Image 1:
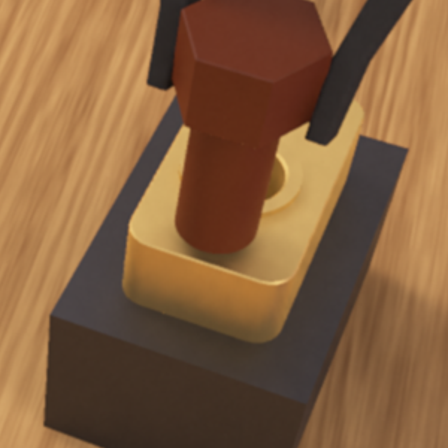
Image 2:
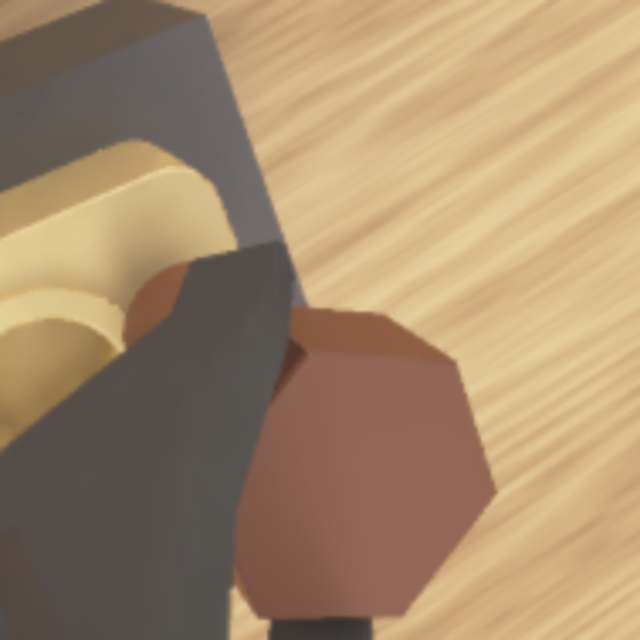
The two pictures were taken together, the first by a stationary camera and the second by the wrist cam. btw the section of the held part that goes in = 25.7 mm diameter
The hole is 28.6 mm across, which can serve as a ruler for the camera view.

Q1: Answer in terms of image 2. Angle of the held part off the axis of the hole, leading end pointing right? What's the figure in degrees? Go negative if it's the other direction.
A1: 0
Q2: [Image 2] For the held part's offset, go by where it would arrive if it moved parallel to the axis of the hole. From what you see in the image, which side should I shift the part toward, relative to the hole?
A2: The left
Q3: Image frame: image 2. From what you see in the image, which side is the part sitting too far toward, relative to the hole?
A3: The right
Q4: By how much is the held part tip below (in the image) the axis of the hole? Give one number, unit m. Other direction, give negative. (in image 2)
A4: -0.010
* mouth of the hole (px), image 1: [241, 170]
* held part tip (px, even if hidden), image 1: [215, 226]
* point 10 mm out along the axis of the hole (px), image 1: [245, 146]
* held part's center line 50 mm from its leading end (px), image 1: [241, 101]
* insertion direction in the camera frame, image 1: [0.01, 0.60, 0.80]
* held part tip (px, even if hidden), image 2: [191, 329]
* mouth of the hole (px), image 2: [51, 398]
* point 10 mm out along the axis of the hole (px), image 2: [62, 418]
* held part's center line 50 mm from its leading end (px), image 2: [290, 425]
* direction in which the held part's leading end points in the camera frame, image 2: [-0.36, -0.30, 0.89]
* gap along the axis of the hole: 0.000 m
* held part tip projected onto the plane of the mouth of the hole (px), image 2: [191, 328]
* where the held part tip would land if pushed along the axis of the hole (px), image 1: [215, 226]
